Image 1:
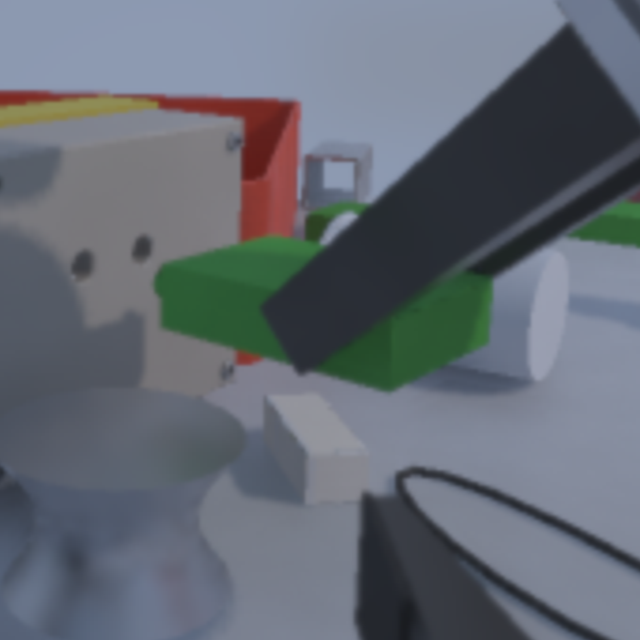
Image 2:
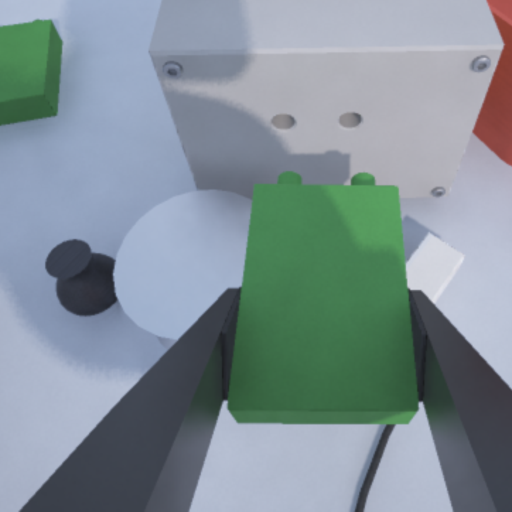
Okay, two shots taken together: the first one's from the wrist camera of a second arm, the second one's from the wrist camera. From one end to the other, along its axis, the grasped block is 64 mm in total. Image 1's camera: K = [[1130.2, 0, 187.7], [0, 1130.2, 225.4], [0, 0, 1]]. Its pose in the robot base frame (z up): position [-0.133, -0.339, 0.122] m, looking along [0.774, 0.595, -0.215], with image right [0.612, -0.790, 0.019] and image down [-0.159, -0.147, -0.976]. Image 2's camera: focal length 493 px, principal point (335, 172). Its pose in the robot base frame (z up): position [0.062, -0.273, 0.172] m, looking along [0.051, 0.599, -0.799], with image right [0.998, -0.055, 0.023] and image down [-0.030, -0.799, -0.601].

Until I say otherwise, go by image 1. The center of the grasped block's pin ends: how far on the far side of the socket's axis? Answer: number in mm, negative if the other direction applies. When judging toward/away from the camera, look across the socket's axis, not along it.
2.0
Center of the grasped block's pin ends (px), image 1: (193, 272)
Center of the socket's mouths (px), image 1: (114, 258)
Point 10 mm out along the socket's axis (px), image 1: (147, 265)
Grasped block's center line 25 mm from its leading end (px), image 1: (281, 293)
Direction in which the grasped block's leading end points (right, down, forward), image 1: [-0.76, -0.15, 0.64]
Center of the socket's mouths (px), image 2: (316, 122)
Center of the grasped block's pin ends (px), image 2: (326, 177)
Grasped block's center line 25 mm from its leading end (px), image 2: (325, 254)
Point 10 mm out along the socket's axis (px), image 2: (317, 146)
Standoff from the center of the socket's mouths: 22.1 mm
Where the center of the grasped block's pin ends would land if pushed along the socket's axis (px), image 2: (323, 122)
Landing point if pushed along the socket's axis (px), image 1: (120, 257)
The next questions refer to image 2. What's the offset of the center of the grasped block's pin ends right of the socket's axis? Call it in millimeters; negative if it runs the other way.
2.1
